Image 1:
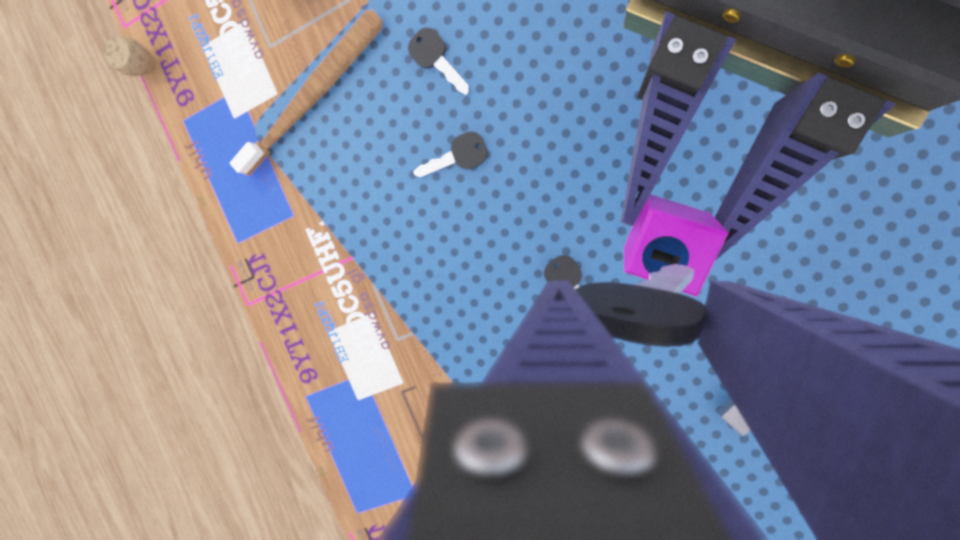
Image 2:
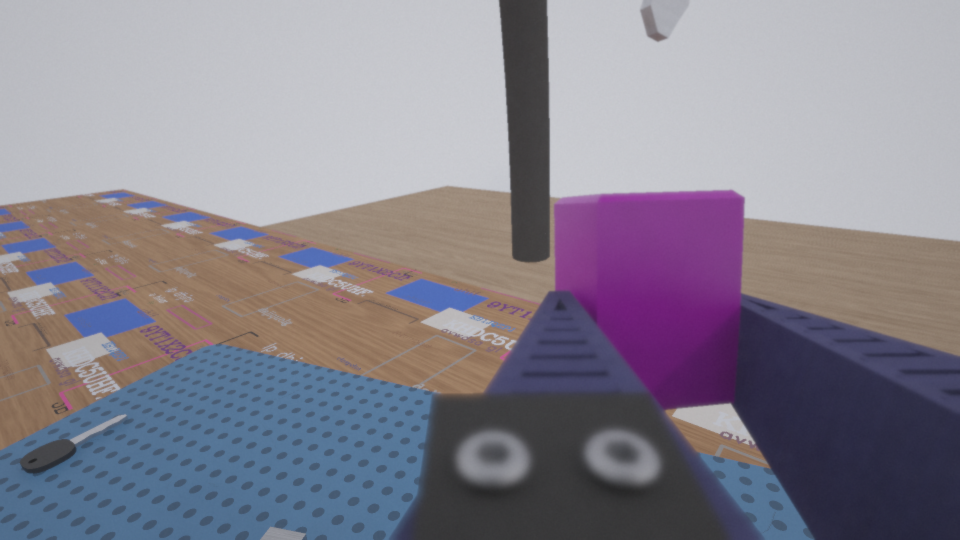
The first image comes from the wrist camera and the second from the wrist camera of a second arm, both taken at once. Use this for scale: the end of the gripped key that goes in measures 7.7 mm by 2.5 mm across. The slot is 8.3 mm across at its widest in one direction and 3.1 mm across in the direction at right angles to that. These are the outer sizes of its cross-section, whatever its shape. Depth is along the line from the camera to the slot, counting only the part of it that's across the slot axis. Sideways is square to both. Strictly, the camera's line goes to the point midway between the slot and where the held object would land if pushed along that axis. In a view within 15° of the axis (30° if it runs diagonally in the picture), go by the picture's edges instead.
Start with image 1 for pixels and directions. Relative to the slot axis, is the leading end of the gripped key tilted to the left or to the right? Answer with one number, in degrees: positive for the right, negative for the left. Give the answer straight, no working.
14
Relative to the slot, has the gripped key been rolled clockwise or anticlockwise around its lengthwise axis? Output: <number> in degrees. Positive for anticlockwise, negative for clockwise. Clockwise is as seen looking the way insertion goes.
15
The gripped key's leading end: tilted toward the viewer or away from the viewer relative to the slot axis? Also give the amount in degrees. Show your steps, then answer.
Leading end at (679, 269)
50 mm back along its center line: (619, 322)
If it were straight, that would be at (712, 361)
The difference has a component of 52.0 px toward the viewer
At about 5.71 px/mm, that's 52.0 / 5.71 = 9.1 mm
Its rear end leans asin(9.1 / 50) = 10° that way, so its leading end points away from the viewer
Answer: Away, 10 degrees
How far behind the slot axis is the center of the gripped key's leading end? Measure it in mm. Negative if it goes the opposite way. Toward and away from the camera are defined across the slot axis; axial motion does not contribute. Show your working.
Image 1: leading end at (679, 269), slot at (665, 257)
Image 2: leading end at (657, 37), slot at (644, 193)
Let g be the gap along the axis, d the offset away from image 1's camera, and s the offset to the right in image 1
s ≈ 2.5 mm
In image 1 it looks 3.8 mm out along the axis: 0.28 g + 0.96 d - 0.03 s = 3.8
In image 2 it looks 24.5 mm out along the axis: 1.0 g - 0.01 d + 0.02 s = 24.5
Solving: g = 24.4 mm, d = -3.1 mm
Answer: -3.1
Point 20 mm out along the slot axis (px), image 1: (671, 277)
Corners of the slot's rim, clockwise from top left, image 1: (653, 248), (681, 257), (676, 266), (649, 257)
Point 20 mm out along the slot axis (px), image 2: (646, 73)
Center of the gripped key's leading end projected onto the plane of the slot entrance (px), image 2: (655, 193)
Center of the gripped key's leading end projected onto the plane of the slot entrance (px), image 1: (670, 246)
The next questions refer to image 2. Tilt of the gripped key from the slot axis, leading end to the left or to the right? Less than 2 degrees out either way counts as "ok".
Left
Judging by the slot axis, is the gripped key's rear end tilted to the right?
Yes
